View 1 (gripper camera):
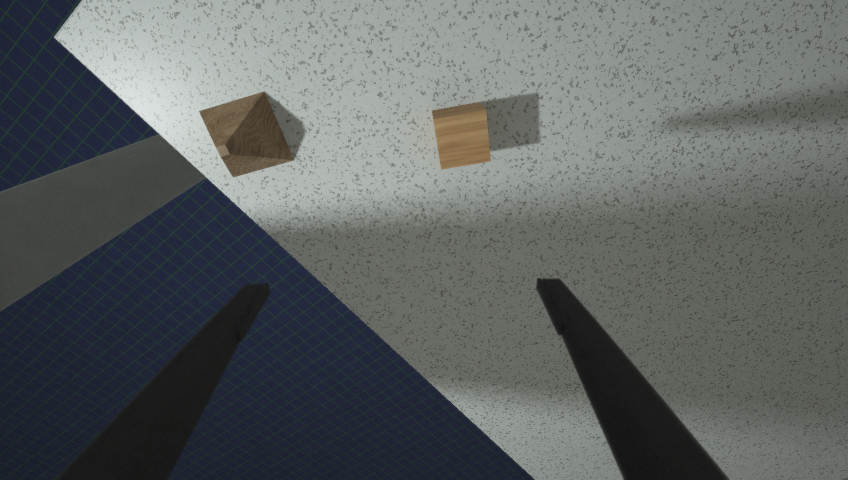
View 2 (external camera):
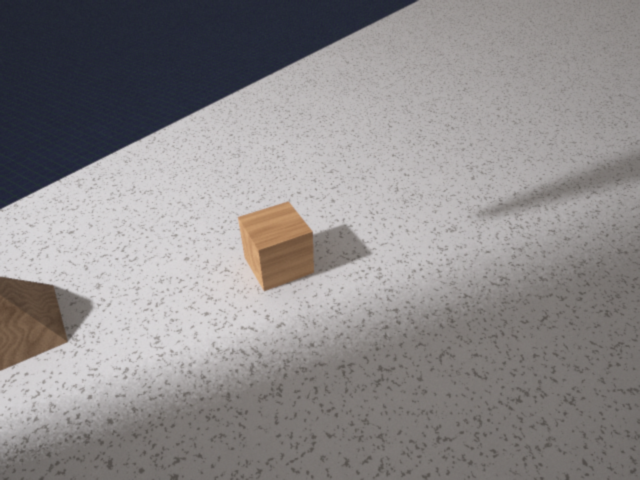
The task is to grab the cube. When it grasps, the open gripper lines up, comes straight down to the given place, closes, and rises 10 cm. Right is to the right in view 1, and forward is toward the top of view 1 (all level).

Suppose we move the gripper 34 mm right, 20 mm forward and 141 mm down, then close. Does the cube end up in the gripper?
Yes.

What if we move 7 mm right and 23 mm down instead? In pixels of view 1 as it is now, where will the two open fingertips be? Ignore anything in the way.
(307, 254) and (538, 250)

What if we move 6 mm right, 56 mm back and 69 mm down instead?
(339, 301) and (501, 298)
